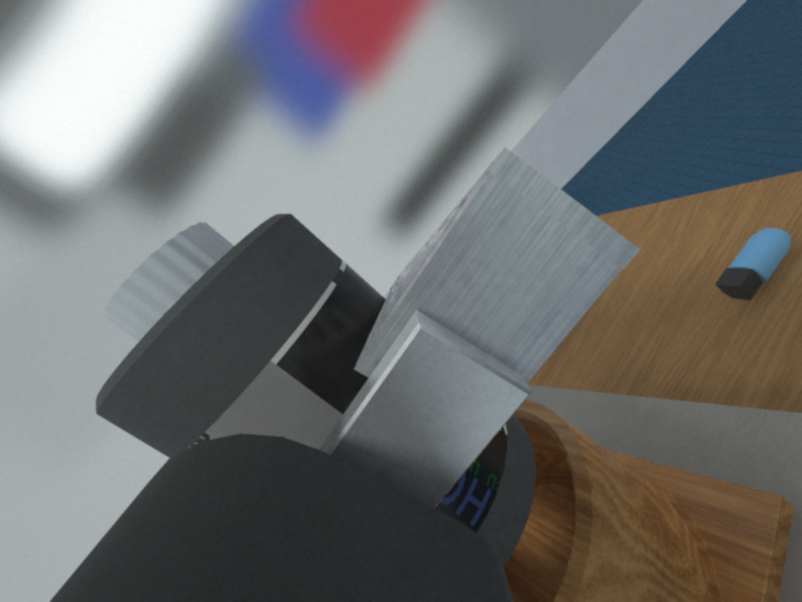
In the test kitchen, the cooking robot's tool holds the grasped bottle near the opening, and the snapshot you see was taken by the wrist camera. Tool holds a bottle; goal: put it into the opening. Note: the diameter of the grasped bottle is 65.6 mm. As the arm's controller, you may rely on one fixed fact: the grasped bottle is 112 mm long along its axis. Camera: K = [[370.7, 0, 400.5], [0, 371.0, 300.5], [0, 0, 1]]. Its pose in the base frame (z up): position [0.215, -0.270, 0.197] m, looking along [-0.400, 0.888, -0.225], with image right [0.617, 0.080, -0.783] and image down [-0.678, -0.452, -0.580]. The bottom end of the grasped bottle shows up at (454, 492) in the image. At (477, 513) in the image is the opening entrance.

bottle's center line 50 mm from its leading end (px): (343, 408)
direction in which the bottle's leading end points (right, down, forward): [0.71, 0.65, 0.28]
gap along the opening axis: 9.4 mm
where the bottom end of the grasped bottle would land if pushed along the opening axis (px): (475, 505)
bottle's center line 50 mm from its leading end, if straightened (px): (332, 416)

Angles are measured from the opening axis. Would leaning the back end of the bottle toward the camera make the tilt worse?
Yes

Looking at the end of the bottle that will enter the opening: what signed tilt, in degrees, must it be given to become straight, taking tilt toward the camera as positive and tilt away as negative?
5°

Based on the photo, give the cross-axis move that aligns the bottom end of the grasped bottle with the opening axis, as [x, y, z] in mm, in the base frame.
[0.6, -3.2, 0.0]

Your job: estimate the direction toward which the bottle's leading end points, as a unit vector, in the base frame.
[-0.11, 0.01, -0.99]

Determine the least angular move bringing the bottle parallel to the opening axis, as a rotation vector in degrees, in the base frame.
[-1, -7, 0]

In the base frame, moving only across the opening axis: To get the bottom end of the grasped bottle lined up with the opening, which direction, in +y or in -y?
-y

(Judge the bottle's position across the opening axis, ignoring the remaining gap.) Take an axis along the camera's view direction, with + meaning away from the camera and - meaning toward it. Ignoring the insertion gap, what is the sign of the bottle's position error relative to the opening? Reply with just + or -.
+

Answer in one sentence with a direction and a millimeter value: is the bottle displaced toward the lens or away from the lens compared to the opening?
It is displaced 2.7 mm away from the lens.
